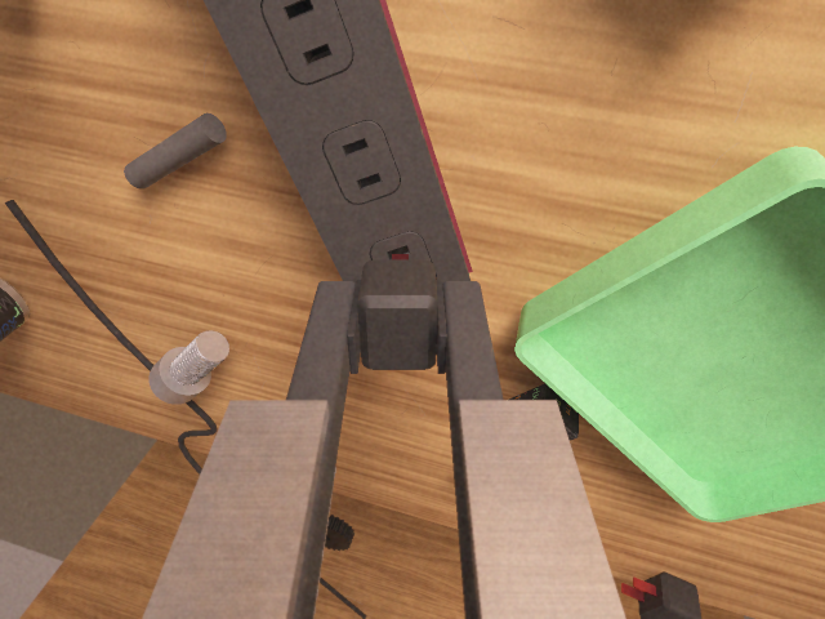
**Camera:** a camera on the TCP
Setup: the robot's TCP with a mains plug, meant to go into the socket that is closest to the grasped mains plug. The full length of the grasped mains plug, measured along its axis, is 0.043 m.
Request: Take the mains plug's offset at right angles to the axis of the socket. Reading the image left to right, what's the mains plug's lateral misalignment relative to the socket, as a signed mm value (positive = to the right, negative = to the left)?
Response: -1 mm
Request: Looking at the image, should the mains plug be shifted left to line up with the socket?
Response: No
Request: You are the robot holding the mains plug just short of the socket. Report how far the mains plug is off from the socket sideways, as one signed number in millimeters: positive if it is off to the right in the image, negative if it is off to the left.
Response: -1 mm
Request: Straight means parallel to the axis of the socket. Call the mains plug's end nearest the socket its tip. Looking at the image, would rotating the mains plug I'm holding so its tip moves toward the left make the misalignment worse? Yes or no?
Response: No
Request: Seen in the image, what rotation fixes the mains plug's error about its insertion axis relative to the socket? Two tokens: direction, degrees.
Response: anticlockwise 19
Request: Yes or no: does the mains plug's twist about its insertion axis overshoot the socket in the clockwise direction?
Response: Yes
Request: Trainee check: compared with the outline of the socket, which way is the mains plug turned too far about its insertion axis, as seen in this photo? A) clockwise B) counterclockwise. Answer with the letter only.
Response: A
